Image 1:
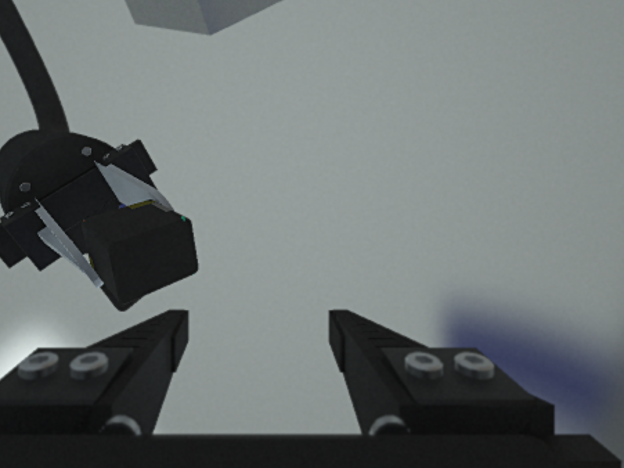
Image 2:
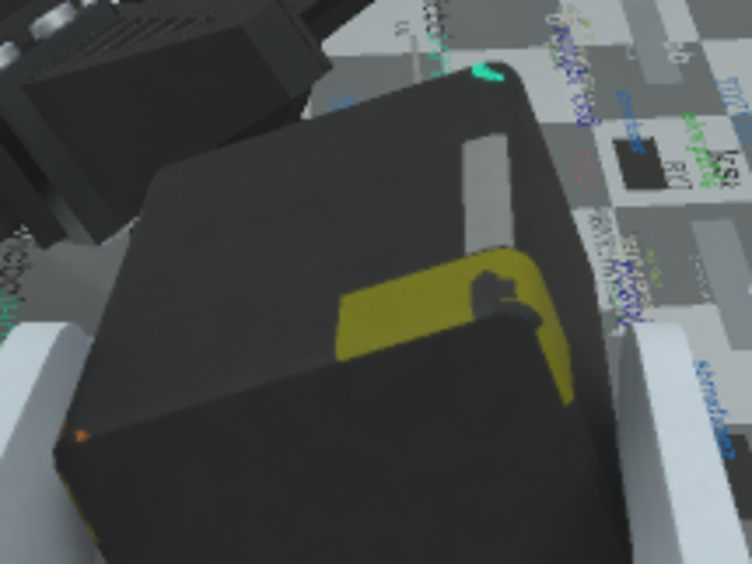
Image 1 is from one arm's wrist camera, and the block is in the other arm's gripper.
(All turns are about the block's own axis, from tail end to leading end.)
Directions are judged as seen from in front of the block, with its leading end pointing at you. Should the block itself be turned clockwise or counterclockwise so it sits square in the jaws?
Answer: Counterclockwise

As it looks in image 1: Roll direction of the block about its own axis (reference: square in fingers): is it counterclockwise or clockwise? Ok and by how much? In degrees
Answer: 20 degrees clockwise

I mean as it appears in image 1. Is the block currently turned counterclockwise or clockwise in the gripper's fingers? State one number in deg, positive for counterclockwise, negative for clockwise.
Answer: -20

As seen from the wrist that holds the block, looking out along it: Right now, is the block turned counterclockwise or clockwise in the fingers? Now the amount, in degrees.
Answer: 20 degrees counterclockwise
